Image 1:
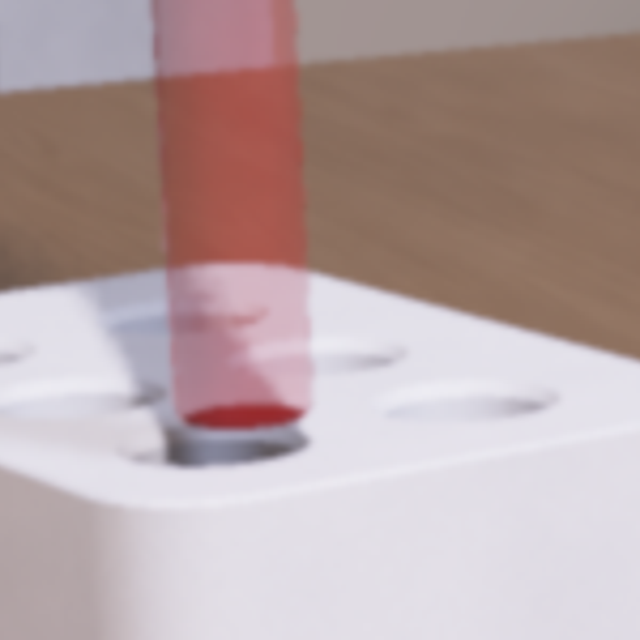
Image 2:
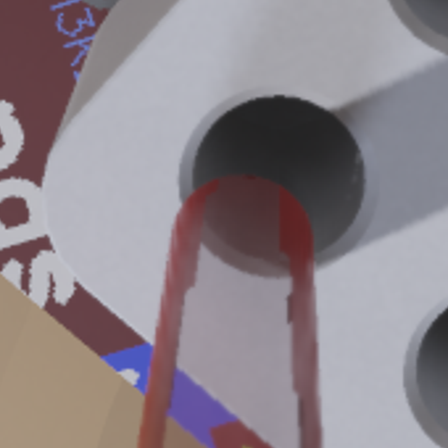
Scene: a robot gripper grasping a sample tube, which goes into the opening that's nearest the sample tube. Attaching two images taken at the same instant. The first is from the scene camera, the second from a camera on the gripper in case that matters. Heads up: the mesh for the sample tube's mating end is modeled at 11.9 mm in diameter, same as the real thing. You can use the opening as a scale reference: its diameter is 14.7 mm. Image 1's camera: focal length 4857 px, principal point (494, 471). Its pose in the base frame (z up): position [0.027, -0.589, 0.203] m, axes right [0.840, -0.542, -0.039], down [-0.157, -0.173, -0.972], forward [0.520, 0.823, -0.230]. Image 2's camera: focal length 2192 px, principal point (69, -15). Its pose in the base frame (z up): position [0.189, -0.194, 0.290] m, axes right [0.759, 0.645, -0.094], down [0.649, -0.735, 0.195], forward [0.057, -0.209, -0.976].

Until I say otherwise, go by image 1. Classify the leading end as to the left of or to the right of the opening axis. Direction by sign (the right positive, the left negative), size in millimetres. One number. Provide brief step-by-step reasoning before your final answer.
Leading end at (244, 416), opening at (214, 445)
Gap along the axis ≈ 3.3 mm
Pushed straight in, it lands at (246, 454)
Its miss has a component of 32.3 px to the right
Scale that way ≈ 11.74 px/mm
Offset = 32.3 / 11.74 = 2.8 mm
Final answer: +2.8
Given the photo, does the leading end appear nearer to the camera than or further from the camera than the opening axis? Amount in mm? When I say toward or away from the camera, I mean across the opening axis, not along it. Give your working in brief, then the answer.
Image 1: leading end at (244, 416), opening at (214, 445)
Image 2: leading end at (242, 239), opening at (278, 182)
Let g be the gap along the axis, d the offset away from image 1's camera, and s the offset to the right in image 1
s ≈ 2.7 mm
In image 1 it looks 2.3 mm out along the axis: 0.97 g + 0.22 d = 2.3
In image 2 it looks -3.0 mm across the axis (right is positive): 0.94 d + 0.34 s = -3.0
Solving: g = 3.3 mm, d = -4.2 mm
Final answer: Nearer, 4.2 mm
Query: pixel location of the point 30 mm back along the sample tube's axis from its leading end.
(226, 65)
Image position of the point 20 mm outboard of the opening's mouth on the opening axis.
(201, 215)
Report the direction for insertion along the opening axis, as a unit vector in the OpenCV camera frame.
[0.04, 0.97, 0.23]
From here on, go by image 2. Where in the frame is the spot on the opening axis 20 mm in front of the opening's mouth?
(278, 257)
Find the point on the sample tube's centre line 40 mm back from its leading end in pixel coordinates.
(231, 426)
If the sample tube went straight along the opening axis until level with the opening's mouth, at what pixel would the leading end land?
(242, 227)
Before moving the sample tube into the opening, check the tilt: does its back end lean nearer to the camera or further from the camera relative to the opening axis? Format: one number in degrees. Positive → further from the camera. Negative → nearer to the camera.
0
